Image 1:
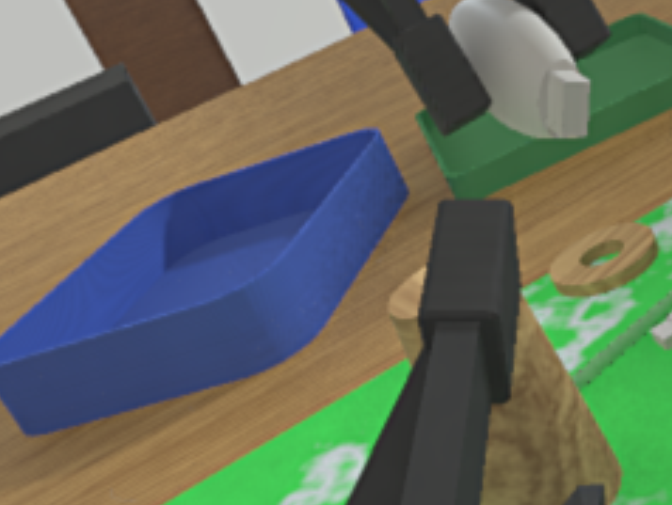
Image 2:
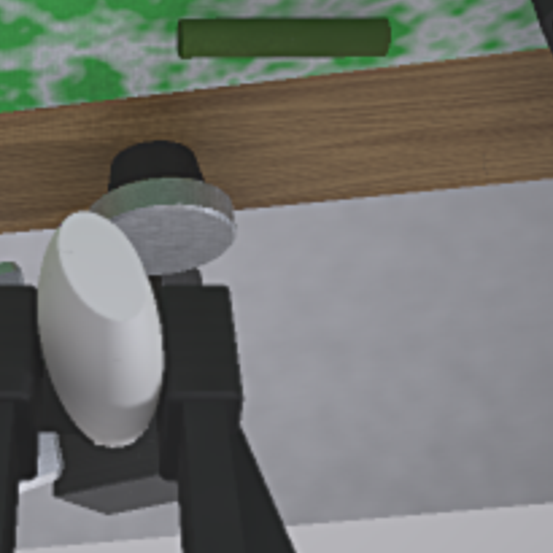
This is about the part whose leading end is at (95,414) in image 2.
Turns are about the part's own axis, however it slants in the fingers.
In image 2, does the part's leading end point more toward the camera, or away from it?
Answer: Away
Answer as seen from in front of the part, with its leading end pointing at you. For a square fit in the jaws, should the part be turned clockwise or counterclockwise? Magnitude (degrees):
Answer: 28° counterclockwise
